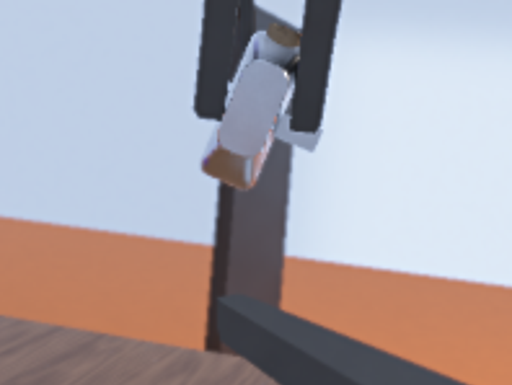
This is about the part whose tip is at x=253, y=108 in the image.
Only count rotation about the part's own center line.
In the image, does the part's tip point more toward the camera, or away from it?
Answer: Toward
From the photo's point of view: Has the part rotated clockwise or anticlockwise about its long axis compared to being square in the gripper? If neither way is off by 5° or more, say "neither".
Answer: Clockwise
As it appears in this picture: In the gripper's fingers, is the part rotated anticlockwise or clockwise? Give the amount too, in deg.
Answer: Clockwise, 15.2°
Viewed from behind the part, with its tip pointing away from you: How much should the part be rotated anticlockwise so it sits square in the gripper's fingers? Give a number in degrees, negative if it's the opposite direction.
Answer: -15.2
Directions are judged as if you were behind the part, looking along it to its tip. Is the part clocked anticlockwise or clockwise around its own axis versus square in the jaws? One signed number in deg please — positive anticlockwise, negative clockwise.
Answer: +15.2
